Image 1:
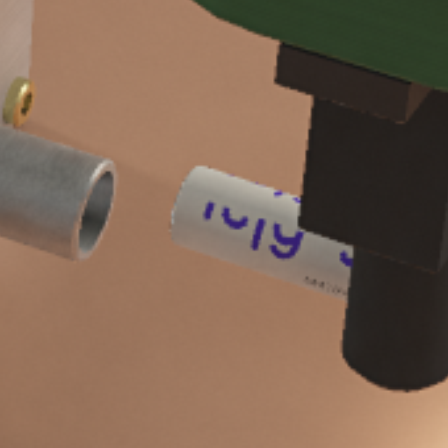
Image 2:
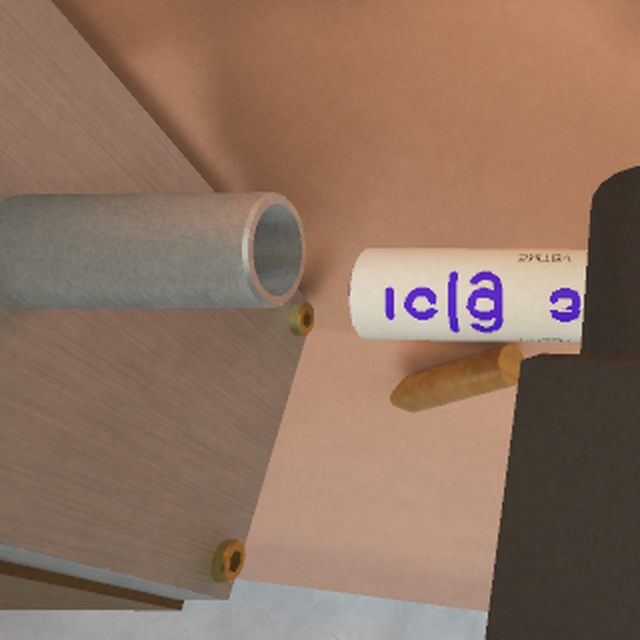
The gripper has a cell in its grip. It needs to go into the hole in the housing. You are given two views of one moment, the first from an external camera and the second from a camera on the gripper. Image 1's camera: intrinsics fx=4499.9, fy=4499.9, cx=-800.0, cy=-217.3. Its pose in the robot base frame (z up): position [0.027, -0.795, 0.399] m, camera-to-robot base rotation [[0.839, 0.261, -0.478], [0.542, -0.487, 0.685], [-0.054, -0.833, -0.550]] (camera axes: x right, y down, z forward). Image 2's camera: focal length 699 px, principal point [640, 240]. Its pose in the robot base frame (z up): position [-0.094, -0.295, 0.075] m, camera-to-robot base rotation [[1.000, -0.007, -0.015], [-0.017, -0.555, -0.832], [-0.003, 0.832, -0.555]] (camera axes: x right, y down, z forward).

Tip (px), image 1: [185, 204]
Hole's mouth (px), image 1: [96, 212]
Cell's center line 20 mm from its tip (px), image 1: [336, 253]
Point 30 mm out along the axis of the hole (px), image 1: [320, 285]
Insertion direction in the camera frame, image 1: [-0.84, -0.26, 0.48]
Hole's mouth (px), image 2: [279, 250]
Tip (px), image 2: [366, 293]
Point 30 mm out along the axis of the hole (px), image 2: [530, 248]
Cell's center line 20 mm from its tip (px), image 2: [540, 295]
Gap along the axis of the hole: 11.7 mm
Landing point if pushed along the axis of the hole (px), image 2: [264, 293]
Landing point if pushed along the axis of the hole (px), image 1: [98, 175]
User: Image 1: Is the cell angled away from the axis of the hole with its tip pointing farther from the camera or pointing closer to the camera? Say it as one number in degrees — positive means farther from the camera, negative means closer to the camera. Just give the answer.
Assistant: 1.1
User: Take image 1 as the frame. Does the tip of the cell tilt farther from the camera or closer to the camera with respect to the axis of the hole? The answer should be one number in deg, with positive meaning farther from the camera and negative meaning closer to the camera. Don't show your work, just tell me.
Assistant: 1.1
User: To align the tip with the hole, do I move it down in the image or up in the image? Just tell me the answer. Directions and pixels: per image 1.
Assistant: Down
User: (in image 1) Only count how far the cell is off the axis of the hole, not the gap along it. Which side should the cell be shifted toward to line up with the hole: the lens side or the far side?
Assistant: the far side
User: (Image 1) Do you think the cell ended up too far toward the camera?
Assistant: Yes
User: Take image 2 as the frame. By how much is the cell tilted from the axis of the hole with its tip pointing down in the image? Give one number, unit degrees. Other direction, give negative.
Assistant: -0.9
